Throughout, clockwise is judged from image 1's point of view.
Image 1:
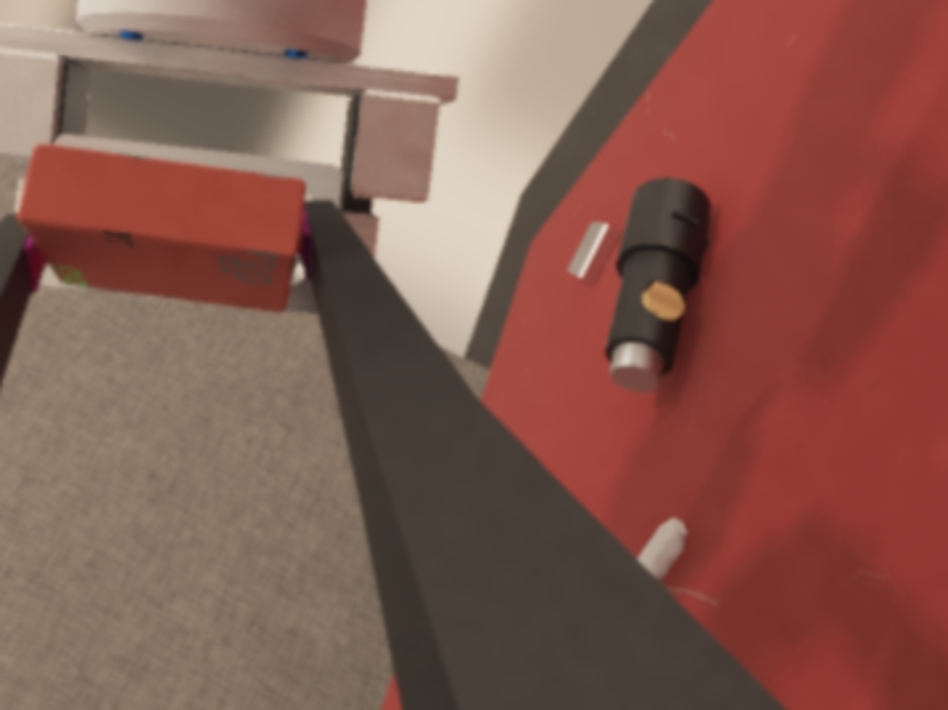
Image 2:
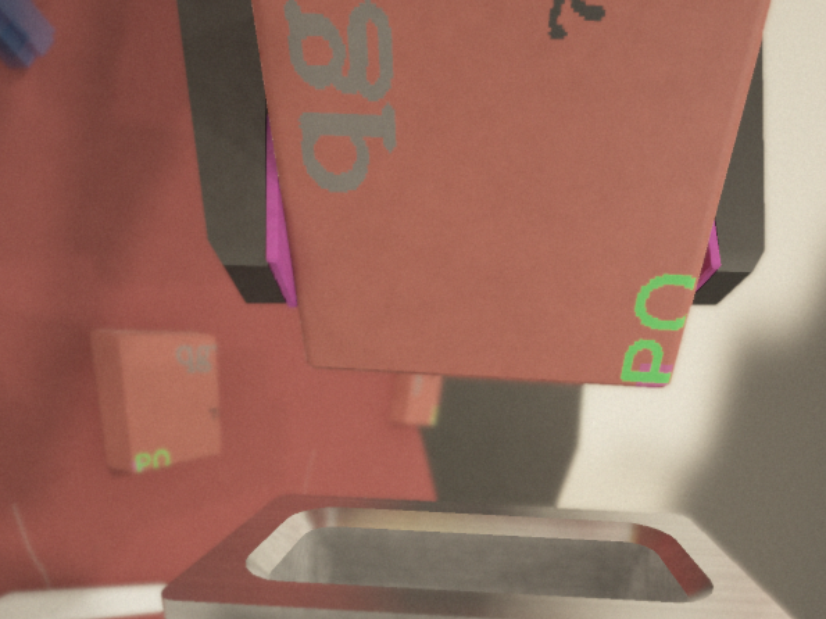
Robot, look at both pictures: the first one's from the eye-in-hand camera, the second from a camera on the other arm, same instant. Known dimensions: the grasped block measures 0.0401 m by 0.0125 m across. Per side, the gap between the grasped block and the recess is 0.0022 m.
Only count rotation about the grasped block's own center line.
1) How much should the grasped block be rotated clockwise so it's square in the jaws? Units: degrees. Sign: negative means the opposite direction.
-11
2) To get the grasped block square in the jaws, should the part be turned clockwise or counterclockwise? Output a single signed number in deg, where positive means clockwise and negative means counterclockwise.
-11
